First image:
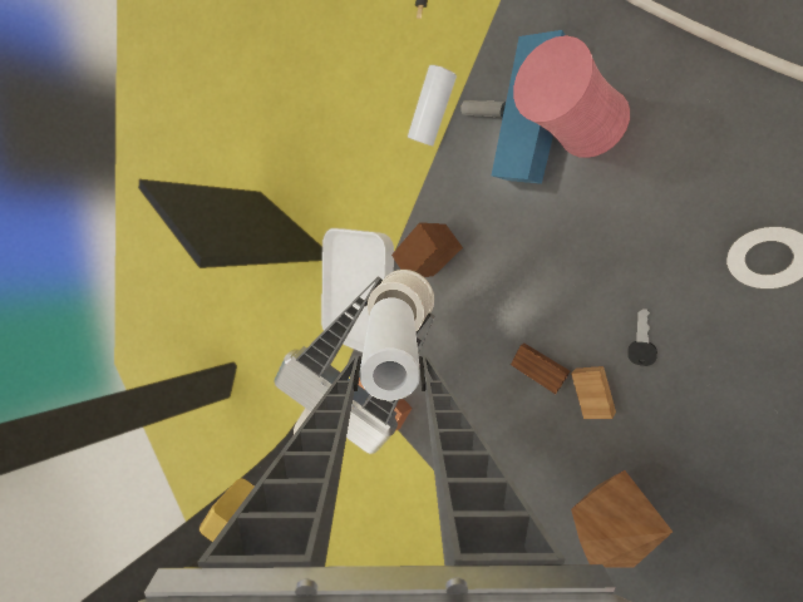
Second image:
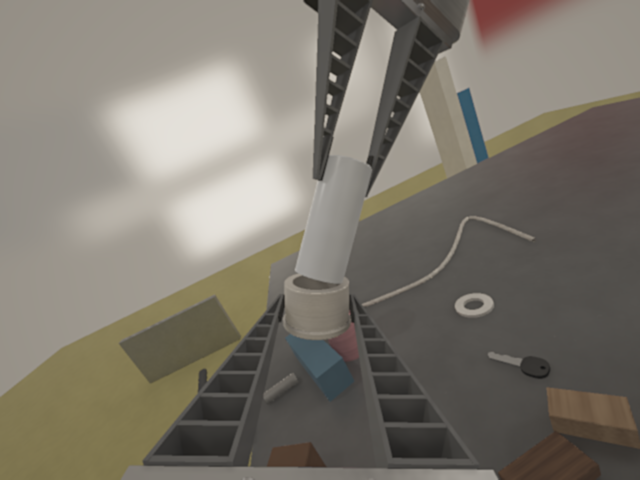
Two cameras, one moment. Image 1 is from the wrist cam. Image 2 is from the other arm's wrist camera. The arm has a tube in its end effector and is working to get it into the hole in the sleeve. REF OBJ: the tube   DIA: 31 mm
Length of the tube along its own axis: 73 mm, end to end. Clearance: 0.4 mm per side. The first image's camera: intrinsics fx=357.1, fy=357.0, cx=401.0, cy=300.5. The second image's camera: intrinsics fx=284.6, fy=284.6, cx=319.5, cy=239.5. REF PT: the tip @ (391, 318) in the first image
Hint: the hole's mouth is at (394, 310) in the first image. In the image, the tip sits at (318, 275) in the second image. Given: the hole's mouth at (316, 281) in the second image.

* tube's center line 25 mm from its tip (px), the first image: (391, 334)
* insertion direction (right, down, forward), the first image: [0.28, -0.33, 0.90]
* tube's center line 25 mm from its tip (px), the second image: (328, 237)
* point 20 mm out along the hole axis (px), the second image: (316, 251)
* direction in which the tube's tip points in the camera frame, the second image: [-0.25, 0.97, 0.04]
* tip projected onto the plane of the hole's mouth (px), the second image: (318, 283)
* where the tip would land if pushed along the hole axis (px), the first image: (393, 316)
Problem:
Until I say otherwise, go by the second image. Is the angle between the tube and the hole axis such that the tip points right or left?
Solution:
left
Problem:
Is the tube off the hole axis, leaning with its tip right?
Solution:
no
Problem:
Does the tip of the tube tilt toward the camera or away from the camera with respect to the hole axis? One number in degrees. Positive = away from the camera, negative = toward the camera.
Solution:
-9
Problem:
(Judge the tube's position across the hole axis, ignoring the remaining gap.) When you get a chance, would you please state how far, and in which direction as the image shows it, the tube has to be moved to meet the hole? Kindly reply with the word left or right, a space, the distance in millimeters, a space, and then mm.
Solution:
left 1.4 mm
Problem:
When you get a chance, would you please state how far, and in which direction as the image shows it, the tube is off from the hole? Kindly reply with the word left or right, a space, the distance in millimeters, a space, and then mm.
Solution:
right 1.4 mm
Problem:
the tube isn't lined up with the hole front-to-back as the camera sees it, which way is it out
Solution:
forward, toward the camera
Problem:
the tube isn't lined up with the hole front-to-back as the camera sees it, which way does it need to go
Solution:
back, away from the camera
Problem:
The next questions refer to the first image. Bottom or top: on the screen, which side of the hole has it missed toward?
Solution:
bottom
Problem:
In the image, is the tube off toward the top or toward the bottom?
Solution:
Bottom
